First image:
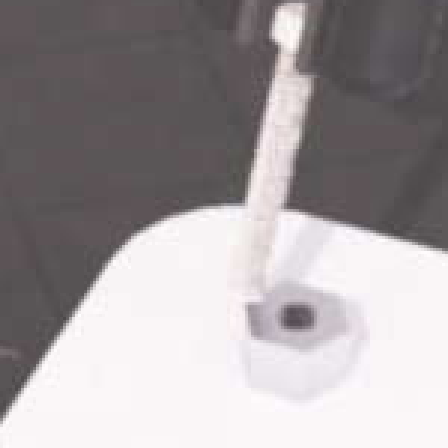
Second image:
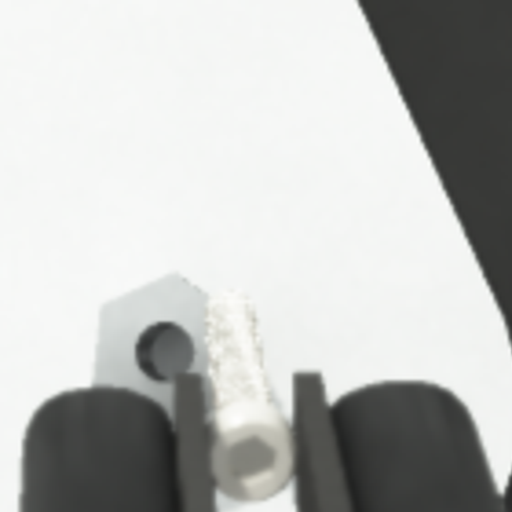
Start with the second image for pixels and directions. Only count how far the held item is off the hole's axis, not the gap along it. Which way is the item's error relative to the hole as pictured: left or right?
Right
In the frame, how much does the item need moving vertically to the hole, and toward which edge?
2.1 mm, toward the bottom edge
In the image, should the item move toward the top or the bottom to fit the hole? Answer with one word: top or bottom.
bottom
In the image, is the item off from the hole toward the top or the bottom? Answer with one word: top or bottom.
top
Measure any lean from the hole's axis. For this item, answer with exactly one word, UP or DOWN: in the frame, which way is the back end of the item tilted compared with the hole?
DOWN
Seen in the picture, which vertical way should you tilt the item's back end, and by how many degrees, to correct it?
Up, 19°
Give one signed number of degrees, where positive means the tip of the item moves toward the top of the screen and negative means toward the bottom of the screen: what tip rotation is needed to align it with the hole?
-19
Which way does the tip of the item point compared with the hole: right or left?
Left
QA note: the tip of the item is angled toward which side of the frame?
Left
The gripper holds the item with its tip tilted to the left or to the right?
The tip is tilted to the left.
